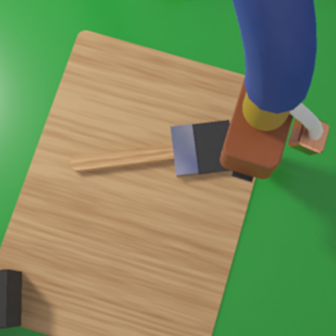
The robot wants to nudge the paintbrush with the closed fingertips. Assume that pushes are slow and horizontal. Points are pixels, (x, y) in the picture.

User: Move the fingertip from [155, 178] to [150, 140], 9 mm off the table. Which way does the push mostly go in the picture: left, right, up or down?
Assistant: up

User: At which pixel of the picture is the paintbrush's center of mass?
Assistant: [173, 151]

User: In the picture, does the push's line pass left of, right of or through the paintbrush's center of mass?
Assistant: Left of it

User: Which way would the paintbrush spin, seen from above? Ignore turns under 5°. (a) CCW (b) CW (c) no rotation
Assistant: b
